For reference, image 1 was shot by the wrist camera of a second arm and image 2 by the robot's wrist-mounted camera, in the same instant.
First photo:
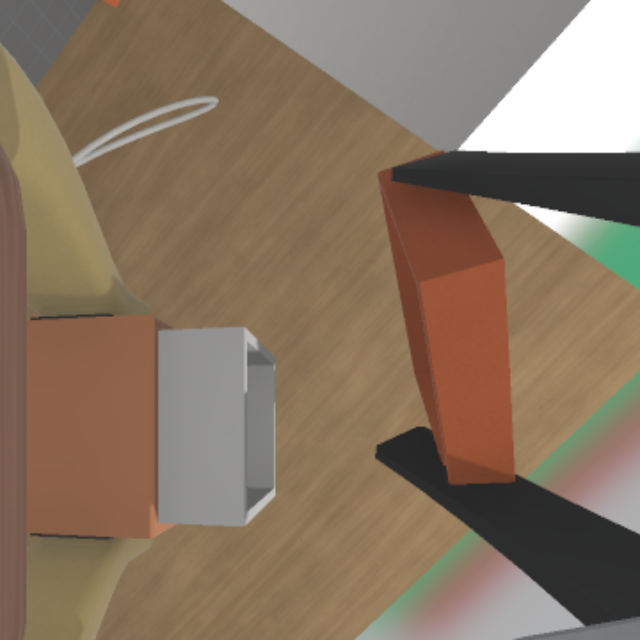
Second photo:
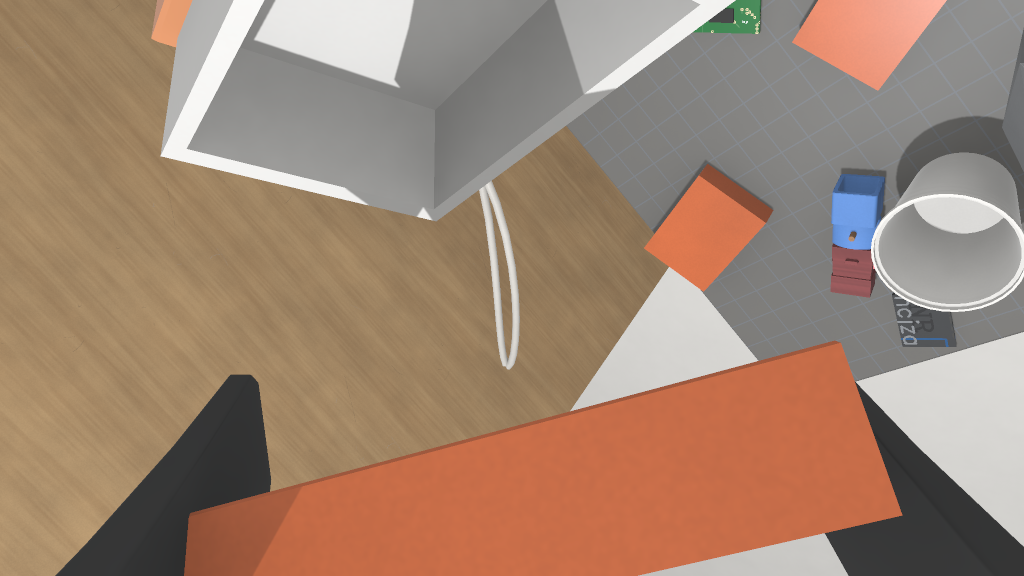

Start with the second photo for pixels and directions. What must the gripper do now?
Tilt the held lid's rear end 13 degrees left and 4 degrees towards the camera, pivoting on its leading end. Roll it 43 degrees counterclockwise, as seen from its rear end. Shift the held lid 1.2 cm left and 1.7 cm towards the camera. Then push it straight on.

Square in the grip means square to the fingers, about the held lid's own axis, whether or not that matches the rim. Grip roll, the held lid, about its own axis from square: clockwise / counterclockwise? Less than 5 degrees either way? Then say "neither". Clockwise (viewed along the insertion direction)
Counterclockwise

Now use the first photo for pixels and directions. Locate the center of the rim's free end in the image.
(262, 426)

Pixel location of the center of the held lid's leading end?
(415, 339)

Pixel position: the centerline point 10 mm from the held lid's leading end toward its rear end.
(465, 326)

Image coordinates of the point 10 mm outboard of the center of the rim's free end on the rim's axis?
(310, 426)

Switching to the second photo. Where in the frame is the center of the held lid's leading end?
(522, 439)

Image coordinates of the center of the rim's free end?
(407, 86)

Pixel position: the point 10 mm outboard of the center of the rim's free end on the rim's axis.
(405, 179)

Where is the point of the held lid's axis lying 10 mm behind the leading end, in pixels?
(546, 535)

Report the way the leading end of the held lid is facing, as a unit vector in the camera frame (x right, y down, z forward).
[-0.24, -0.94, 0.24]

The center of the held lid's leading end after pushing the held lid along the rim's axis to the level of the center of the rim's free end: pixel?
(516, 171)

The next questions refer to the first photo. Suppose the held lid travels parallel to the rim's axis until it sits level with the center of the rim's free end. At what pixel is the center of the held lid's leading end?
(267, 344)
